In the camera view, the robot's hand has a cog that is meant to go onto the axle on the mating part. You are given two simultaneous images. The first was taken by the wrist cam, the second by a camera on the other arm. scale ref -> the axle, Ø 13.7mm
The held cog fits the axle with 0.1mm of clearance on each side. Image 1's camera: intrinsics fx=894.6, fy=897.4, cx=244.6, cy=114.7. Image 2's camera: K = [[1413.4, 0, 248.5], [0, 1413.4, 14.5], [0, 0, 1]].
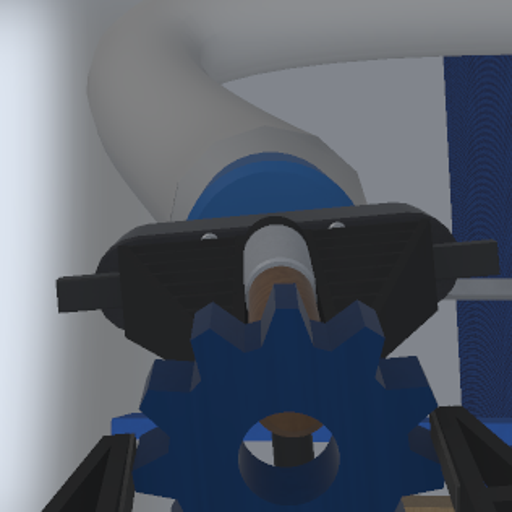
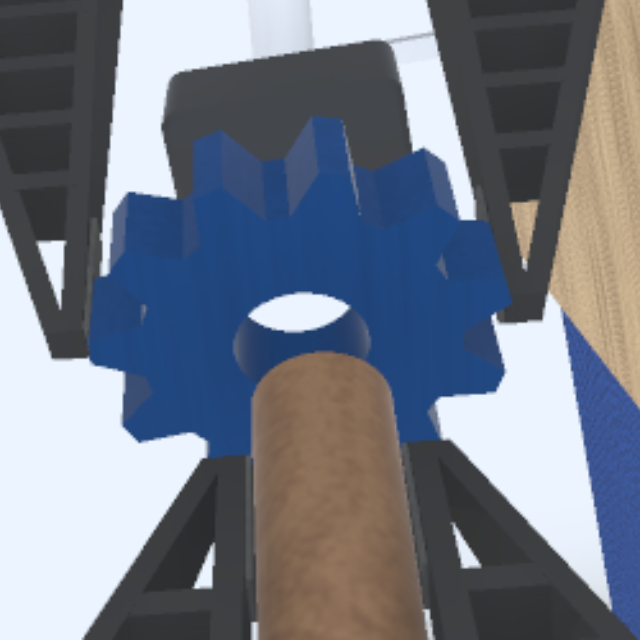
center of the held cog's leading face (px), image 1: [286, 423]
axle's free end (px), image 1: [293, 402]
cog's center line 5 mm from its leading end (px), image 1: [287, 441]
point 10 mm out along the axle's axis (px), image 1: [297, 433]
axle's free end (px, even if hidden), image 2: [320, 391]
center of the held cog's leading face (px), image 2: [302, 345]
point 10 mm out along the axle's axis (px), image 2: [314, 323]
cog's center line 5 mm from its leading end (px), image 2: [298, 312]
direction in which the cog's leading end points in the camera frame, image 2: [0.03, 0.50, -0.87]
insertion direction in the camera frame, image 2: [0.02, 0.48, -0.88]
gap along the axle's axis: 6.8 mm
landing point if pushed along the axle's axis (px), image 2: [305, 392]
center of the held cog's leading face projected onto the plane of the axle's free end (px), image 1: [284, 402]
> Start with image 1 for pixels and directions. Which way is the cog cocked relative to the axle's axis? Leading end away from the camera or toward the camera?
toward
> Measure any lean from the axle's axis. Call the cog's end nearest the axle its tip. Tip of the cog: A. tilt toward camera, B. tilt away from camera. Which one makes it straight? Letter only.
B
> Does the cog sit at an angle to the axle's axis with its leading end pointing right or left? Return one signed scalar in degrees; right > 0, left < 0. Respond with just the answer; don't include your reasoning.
0.7
